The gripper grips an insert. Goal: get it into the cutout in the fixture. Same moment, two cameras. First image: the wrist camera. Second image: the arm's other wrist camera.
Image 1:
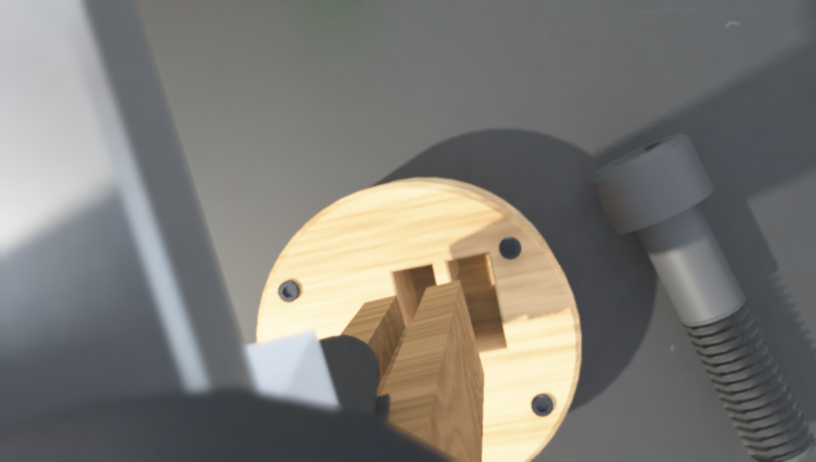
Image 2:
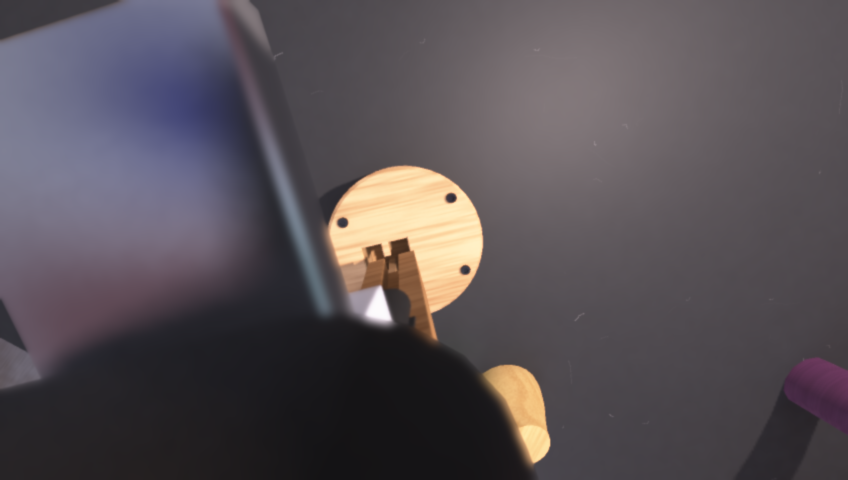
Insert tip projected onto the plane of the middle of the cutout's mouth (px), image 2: (397, 262)
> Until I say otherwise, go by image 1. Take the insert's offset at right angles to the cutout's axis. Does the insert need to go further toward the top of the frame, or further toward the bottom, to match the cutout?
Further toward the top
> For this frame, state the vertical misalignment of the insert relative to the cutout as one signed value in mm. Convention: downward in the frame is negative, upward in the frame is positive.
-1.2 mm
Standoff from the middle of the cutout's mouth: 27.4 mm
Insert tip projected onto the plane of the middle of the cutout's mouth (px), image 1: (433, 313)
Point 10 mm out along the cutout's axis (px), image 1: (447, 318)
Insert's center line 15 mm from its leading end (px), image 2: (397, 287)
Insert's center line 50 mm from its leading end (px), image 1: (398, 415)
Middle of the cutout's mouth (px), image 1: (449, 310)
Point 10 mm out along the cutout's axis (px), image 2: (389, 269)
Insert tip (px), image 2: (397, 277)
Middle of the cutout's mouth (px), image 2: (389, 264)
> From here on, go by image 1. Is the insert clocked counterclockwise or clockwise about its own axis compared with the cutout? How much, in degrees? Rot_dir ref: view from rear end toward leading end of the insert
Counterclockwise, 3 deg
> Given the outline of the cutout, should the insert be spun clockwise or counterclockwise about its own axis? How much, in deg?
Clockwise, 3 deg
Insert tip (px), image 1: (424, 338)
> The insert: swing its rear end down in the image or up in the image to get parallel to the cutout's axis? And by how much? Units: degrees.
Up, 1 deg
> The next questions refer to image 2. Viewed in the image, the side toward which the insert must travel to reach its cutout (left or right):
Left
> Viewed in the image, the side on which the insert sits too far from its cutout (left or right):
Right
